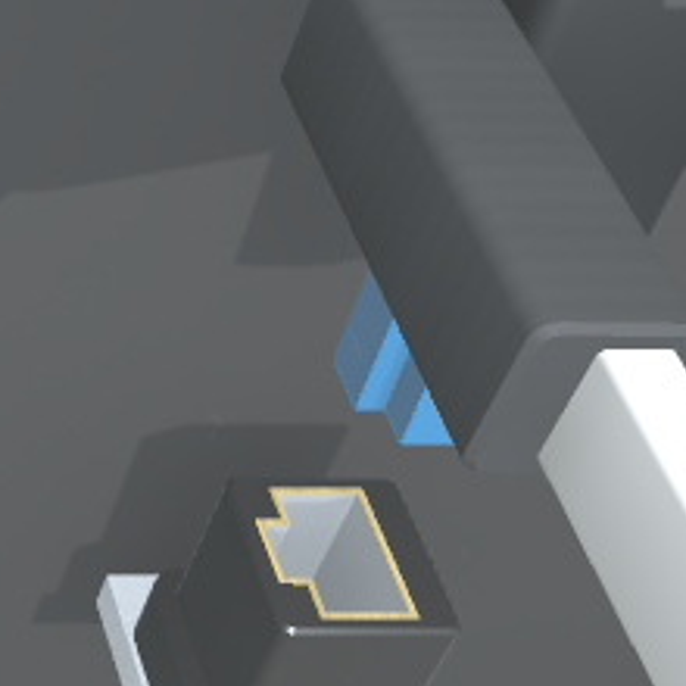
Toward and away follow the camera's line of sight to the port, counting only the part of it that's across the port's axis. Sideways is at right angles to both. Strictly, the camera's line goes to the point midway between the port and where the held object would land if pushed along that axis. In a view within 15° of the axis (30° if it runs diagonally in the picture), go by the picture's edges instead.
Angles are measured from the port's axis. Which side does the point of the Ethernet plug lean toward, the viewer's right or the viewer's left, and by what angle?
The viewer's right, 2°
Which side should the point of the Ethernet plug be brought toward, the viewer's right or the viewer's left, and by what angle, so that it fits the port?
The viewer's left, 2°
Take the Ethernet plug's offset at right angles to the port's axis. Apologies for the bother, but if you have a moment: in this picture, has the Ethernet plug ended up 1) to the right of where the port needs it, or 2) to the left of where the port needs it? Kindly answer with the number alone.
2
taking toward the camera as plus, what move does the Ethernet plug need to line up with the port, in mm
-0.7 mm
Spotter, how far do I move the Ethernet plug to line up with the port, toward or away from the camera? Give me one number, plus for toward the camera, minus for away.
-0.7 mm
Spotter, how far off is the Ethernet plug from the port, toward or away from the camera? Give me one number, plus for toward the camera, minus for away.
+0.7 mm
